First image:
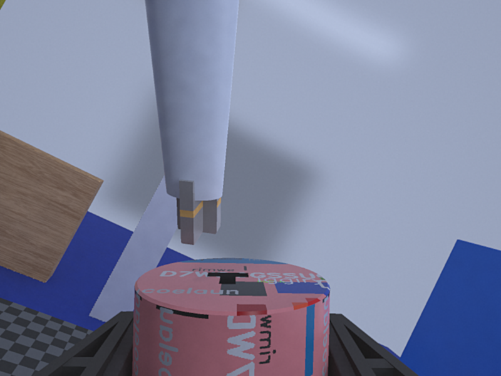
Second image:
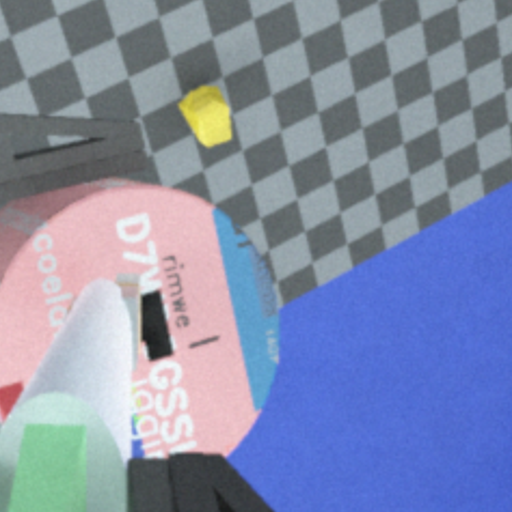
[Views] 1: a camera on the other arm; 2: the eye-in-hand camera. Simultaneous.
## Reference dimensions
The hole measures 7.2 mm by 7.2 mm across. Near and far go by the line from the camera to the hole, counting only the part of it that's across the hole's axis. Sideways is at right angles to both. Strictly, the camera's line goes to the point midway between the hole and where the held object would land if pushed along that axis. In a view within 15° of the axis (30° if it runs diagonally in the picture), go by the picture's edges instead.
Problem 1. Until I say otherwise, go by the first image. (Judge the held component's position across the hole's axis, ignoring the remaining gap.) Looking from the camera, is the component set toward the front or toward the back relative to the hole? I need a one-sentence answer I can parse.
It is set toward the front.

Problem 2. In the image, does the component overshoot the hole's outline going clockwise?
Yes.

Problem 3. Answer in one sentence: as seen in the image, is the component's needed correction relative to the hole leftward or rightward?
Its needed correction is rightward.

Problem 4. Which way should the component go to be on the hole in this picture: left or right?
right

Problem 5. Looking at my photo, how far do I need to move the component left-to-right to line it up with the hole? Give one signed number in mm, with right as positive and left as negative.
+5.5 mm

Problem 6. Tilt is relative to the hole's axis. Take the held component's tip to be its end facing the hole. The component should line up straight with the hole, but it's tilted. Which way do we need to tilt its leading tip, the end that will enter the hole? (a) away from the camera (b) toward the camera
b
